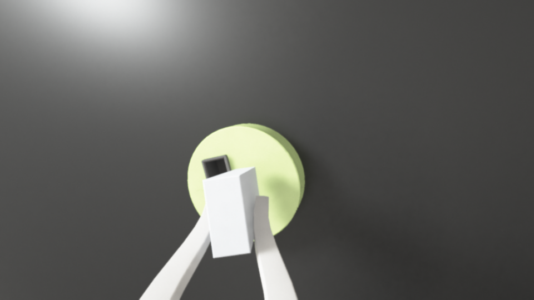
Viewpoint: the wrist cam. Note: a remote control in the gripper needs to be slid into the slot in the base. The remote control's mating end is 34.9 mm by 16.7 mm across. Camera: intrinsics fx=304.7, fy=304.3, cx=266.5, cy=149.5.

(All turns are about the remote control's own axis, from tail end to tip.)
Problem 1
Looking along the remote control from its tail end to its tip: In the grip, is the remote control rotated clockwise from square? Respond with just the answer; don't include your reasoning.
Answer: No
